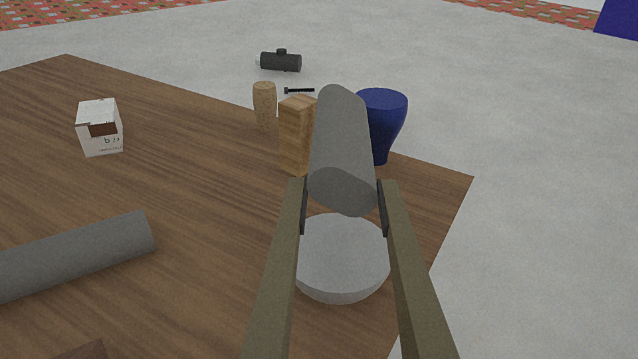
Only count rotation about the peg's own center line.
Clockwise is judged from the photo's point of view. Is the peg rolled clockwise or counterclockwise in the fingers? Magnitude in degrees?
29 deg clockwise
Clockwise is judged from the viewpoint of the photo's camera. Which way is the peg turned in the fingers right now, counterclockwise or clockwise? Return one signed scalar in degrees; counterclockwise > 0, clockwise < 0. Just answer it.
-29
